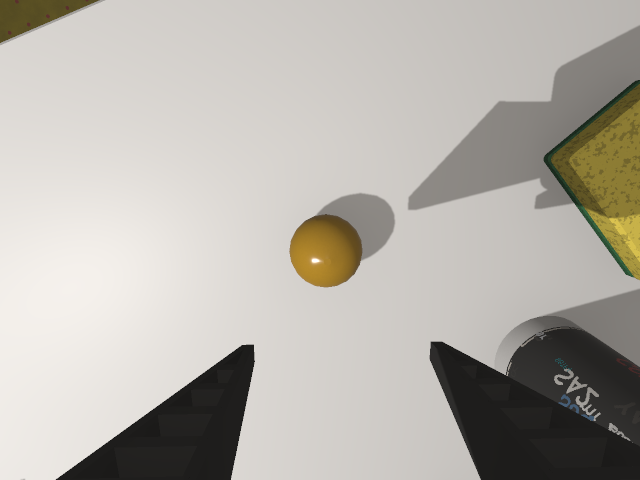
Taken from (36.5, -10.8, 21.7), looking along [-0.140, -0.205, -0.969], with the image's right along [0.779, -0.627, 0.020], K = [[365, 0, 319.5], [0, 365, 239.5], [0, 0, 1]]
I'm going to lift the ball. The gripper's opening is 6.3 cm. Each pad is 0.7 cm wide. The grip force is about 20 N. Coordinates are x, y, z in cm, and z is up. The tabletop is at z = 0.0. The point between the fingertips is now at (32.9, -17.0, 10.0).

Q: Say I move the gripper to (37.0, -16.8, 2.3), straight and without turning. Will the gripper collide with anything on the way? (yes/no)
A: yes
